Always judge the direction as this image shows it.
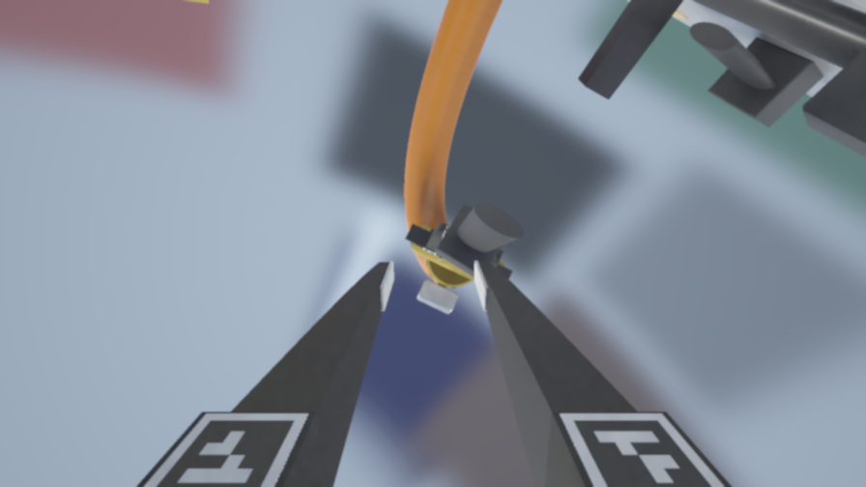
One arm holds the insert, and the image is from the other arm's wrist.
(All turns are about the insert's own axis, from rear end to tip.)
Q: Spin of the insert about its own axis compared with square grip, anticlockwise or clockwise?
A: clockwise
